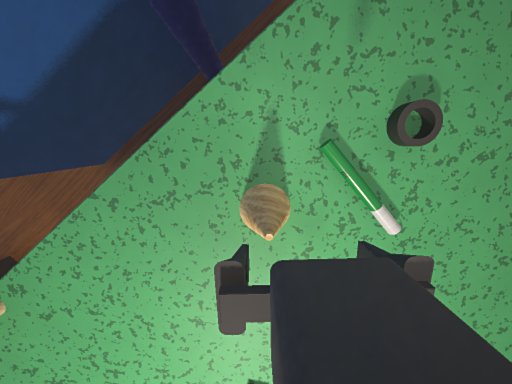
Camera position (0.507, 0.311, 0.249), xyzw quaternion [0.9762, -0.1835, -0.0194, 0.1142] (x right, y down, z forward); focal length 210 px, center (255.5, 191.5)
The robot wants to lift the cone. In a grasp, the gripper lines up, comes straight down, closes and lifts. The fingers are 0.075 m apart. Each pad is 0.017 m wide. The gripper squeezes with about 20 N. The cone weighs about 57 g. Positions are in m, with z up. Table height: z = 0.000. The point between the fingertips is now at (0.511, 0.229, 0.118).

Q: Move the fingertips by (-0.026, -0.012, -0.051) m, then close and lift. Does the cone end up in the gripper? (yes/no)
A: no

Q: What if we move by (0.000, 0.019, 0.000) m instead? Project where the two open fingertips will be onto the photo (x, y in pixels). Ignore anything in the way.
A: (238, 230) and (349, 227)

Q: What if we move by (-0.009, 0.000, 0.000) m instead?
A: (237, 258) and (344, 256)

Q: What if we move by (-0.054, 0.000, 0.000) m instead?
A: (178, 279) and (283, 276)

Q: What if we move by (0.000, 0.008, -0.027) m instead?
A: (246, 228) and (338, 226)
